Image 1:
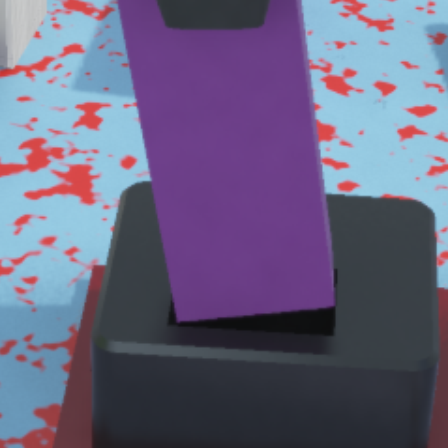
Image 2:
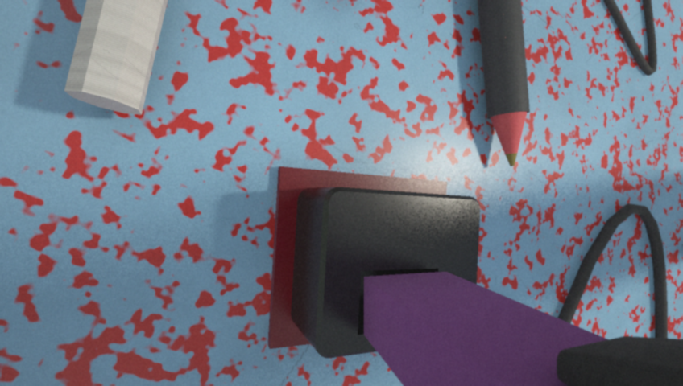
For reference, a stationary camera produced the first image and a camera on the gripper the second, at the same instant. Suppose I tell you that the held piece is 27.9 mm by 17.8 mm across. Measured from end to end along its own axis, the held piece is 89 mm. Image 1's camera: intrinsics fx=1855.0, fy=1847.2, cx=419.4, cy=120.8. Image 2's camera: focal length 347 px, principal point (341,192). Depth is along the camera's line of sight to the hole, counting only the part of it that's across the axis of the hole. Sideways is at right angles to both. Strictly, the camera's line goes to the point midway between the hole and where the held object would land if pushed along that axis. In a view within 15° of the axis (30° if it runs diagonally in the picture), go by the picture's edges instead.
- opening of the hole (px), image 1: (254,296)
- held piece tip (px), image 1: (257,286)
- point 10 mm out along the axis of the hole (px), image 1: (257,252)
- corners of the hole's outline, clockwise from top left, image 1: (177,258), (337,268), (334,336), (166,325)
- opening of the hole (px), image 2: (400,299)
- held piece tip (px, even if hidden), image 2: (405,301)
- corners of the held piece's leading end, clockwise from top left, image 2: (366,278), (442,273), (442,322), (365,330)
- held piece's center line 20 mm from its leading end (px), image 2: (437,324)
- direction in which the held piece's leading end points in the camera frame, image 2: [-0.25, 0.00, 0.97]
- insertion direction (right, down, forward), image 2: [-0.40, 0.00, 0.92]
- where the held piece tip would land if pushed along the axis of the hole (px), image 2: (401,299)
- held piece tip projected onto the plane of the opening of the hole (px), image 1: (256,296)
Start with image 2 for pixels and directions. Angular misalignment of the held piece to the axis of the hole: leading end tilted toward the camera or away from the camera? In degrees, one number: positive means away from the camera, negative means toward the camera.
8.2
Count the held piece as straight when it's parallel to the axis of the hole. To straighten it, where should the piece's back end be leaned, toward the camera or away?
It should be leaned away from the camera.
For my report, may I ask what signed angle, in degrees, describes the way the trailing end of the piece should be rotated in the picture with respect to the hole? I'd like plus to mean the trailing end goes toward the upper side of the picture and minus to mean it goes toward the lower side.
+4.6°
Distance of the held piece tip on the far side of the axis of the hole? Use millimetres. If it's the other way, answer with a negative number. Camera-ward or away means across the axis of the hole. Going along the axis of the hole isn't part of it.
0.3
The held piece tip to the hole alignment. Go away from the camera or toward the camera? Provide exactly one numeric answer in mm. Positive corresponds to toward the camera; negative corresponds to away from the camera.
0.3
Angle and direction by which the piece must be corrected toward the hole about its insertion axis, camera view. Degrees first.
3.4° clockwise
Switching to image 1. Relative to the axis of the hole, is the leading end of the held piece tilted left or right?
right
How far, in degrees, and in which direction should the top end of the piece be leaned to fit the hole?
9.4° to the right
